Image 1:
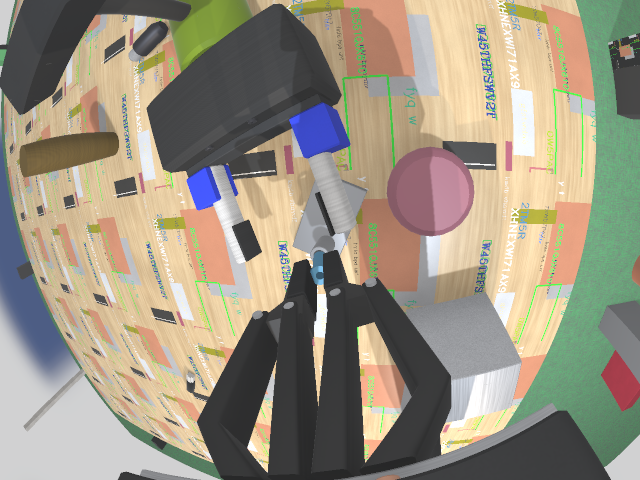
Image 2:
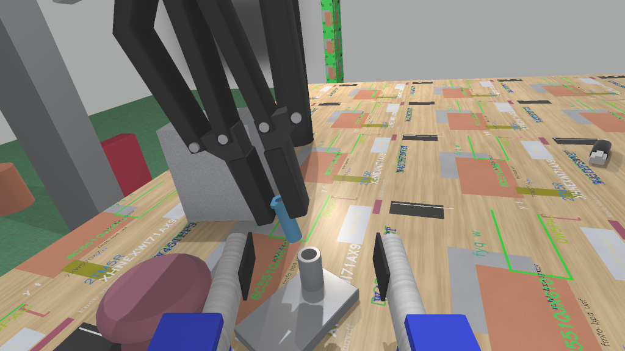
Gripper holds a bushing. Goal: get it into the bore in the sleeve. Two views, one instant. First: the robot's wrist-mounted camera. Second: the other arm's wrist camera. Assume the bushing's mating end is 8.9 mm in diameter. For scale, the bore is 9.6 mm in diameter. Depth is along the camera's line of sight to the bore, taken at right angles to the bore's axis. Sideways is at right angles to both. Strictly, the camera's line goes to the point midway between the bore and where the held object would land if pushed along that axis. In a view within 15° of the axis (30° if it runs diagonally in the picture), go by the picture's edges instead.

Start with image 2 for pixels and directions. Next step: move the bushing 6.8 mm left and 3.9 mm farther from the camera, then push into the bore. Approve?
No. That move goes the wrong way. Swing the bushing's tail end 11.4° right and 5.2° closer to the camera, pivoting on its leading end. Shift the bushing 6.8 mm right and 3.9 mm farther from the camera. Then guide it straight in.
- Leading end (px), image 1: [320, 257]
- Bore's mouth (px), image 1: [319, 256]
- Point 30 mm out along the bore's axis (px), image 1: [309, 275]
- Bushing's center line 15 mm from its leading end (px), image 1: [320, 267]
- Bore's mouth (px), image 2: [308, 254]
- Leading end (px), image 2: [294, 237]
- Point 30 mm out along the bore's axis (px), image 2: [303, 212]
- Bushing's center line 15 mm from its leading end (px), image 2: [285, 216]
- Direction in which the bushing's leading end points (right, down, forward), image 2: [0.30, 0.87, 0.38]
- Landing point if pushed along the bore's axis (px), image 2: [298, 260]
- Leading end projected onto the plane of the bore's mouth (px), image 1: [325, 247]
